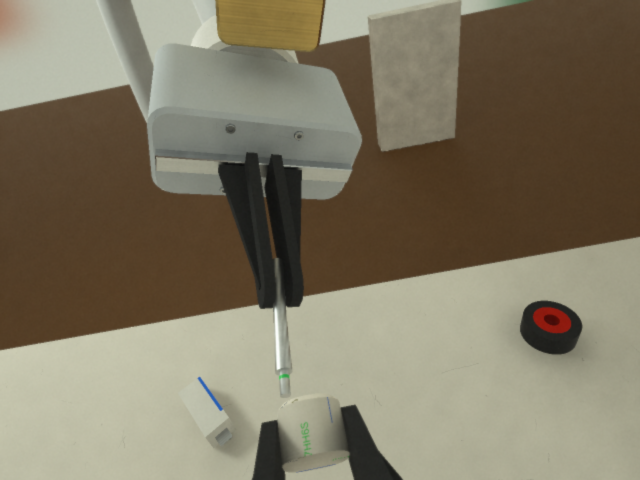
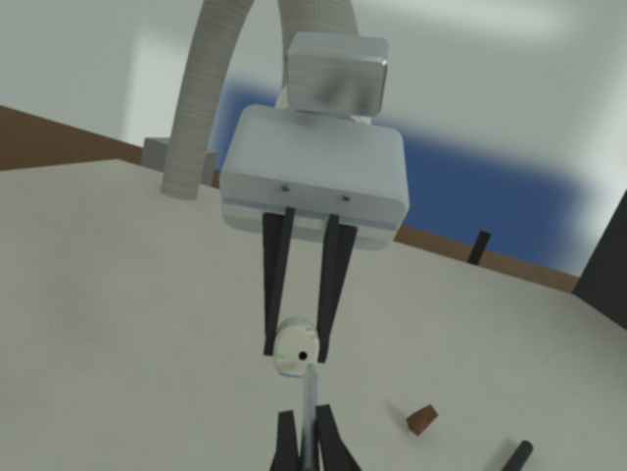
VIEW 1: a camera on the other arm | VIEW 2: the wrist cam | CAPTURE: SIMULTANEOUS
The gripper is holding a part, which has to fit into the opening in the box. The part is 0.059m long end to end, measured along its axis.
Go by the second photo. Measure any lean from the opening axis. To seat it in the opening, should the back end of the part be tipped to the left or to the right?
right
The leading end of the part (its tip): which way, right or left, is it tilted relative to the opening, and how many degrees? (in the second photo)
Right, 4°
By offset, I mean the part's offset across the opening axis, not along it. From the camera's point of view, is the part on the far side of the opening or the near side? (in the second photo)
The far side
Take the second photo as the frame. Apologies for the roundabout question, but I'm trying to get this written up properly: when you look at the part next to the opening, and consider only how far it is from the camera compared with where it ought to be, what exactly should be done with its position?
Move it closer to the camera
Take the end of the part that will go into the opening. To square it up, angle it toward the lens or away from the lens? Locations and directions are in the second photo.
Away from the lens
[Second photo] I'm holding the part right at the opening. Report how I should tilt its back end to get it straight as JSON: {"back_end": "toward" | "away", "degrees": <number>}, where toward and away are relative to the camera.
{"back_end": "toward", "degrees": 4}
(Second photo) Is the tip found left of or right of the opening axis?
right
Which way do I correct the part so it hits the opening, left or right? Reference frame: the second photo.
left
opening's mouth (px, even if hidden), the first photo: (298, 407)
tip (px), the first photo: (285, 395)
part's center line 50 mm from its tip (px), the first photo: (277, 278)
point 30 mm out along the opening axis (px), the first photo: (287, 323)
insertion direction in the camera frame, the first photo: [0.18, 0.76, -0.63]
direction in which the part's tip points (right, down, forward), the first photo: [0.13, 0.70, -0.70]
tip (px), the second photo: (311, 367)
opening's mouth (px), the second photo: (302, 355)
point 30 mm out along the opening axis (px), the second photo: (305, 388)
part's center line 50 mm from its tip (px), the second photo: (309, 452)
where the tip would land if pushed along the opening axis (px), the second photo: (310, 362)
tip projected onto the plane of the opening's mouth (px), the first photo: (287, 411)
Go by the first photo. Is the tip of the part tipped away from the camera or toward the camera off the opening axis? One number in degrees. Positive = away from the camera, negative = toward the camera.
-5
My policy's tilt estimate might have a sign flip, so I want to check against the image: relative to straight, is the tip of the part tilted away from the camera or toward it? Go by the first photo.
The tip is tilted toward the camera.
